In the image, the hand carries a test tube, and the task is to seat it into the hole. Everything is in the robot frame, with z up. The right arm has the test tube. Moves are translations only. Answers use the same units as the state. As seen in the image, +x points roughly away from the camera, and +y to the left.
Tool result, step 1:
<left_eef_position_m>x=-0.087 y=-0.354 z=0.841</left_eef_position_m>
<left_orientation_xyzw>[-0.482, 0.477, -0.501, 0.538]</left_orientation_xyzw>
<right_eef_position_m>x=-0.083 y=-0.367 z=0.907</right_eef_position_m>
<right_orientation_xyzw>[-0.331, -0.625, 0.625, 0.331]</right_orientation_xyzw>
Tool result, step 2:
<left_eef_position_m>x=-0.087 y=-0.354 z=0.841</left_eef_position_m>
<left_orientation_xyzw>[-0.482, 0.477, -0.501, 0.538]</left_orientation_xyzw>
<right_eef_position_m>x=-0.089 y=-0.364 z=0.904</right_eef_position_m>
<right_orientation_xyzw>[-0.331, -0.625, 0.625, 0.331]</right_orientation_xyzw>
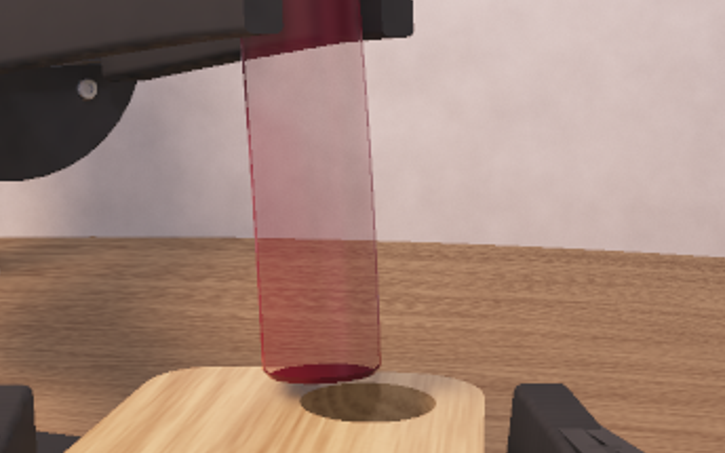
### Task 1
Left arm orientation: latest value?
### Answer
[-0.482, 0.477, -0.501, 0.538]
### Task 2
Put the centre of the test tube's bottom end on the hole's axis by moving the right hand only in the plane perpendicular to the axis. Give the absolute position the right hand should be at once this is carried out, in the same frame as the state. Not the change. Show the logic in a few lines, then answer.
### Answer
Now at x=-0.089 y=-0.364 z=0.904
Move by x=-0.005 y=-0.006 z=0.000
x: -0.089 - 0.005 = -0.094
y: -0.364 - 0.006 = -0.370
z: 0.904 + 0.000 = 0.904
=> x=-0.094 y=-0.370 z=0.904
